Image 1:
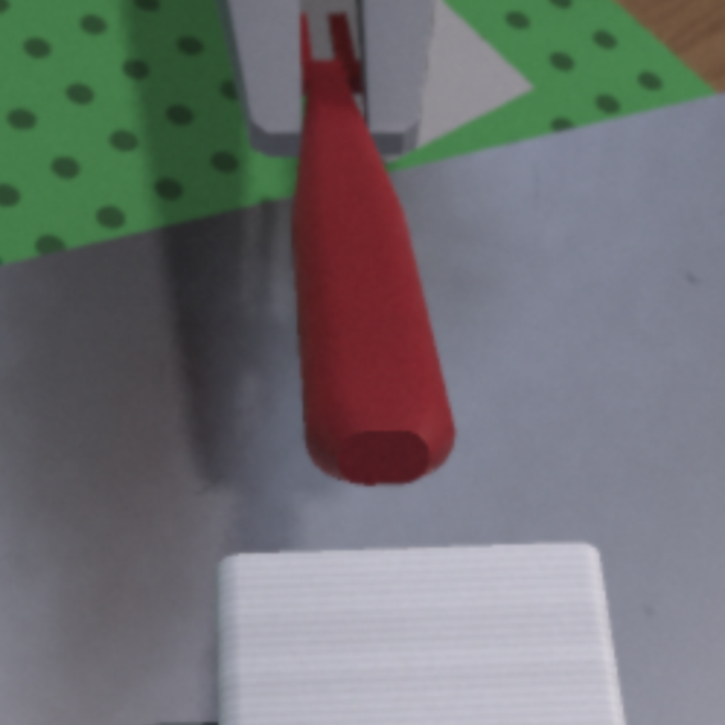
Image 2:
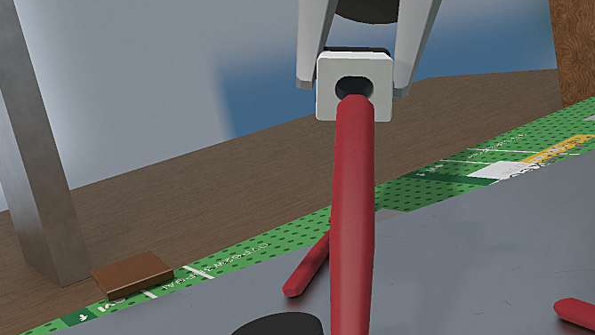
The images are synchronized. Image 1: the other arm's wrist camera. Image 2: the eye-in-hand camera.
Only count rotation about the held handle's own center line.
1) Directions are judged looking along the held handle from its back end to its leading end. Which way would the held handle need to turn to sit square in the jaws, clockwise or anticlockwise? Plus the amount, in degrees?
1° anticlockwise
